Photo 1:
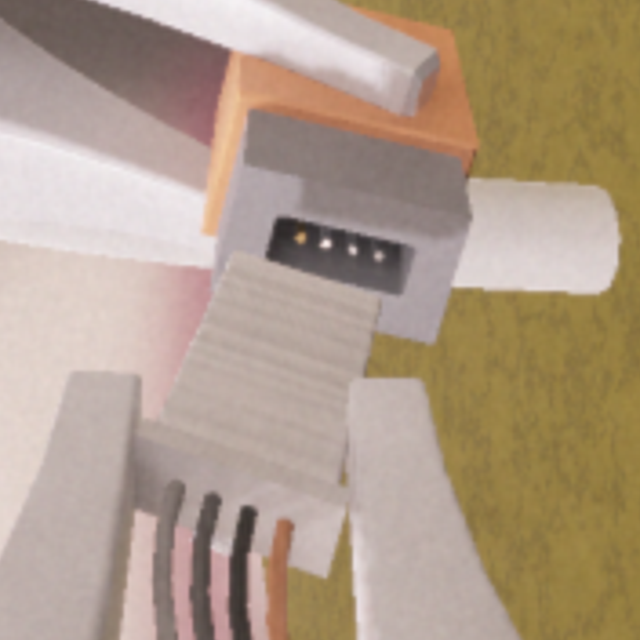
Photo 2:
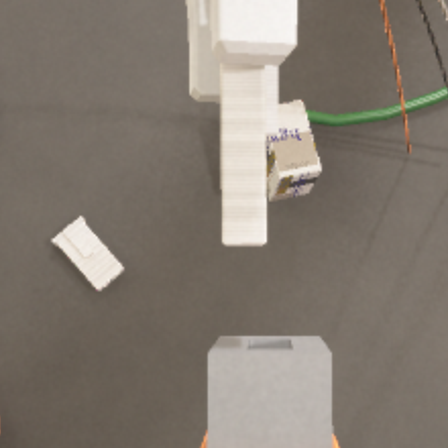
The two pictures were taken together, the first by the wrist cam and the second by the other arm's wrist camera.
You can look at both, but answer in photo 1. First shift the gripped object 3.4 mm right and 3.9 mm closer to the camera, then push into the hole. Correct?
No. That move goes the wrong way. Tilt the gripped object's tail end 10° right and 3° farther from the camera, pivoting on its tip. Move the gripped object 3.4 mm right and 3.9 mm farther from the camera. Then push it straight in.

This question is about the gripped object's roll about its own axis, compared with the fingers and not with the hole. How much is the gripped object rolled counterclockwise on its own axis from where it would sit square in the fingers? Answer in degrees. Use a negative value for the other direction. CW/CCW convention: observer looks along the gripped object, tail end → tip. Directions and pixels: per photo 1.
-12
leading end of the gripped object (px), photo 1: (301, 297)
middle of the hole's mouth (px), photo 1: (339, 255)
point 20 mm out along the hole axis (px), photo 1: (344, 392)
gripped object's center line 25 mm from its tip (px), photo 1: (236, 489)
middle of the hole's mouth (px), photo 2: (269, 343)
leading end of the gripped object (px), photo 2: (245, 237)
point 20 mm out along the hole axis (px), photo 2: (269, 181)
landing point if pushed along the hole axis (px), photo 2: (245, 347)
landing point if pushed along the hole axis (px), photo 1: (302, 217)
